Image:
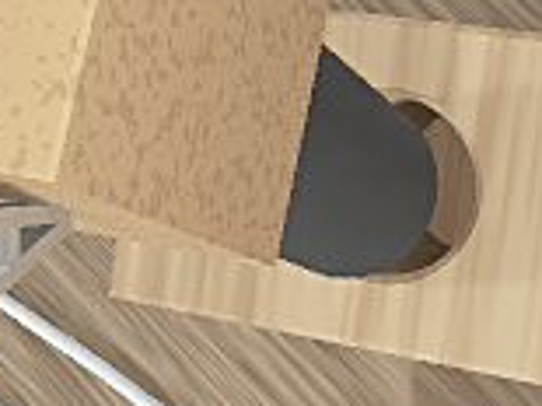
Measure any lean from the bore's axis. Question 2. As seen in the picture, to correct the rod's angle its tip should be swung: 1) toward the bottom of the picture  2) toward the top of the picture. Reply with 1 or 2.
2
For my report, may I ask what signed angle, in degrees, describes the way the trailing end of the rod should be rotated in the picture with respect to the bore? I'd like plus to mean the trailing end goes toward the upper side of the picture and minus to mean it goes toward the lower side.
-11°
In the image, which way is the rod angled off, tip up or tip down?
Tip down
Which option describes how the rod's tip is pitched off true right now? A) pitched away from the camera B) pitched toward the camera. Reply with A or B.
A
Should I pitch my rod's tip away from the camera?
No.
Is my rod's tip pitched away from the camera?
Yes.
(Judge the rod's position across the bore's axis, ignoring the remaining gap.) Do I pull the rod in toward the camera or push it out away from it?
Pull it in toward the camera, 2.9 mm.
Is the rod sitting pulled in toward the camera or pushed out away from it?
Pushed out away from the camera, 2.9 mm.
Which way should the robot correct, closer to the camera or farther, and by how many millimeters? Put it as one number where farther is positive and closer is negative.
-2.9 mm
